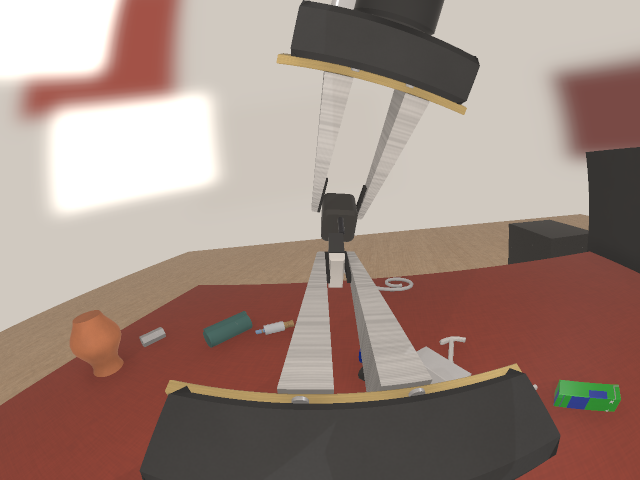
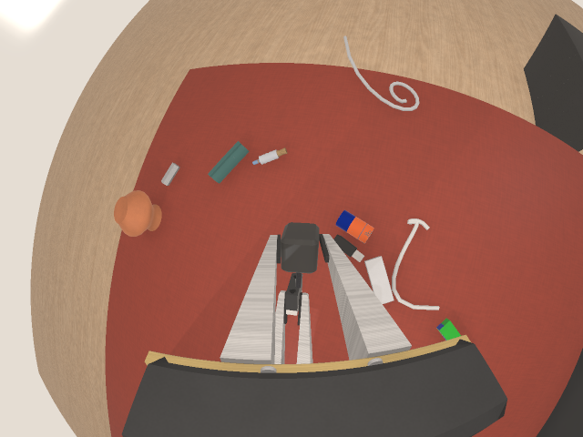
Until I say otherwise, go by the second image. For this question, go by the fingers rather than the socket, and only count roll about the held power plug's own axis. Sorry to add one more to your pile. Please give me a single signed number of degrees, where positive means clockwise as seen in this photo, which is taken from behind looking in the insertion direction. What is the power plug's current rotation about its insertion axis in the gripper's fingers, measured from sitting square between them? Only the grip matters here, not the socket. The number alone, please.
9

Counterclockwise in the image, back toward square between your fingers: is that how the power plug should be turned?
Yes

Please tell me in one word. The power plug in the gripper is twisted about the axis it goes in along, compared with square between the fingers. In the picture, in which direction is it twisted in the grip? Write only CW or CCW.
CW

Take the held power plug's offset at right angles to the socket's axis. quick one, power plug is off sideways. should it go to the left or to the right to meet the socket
to the left
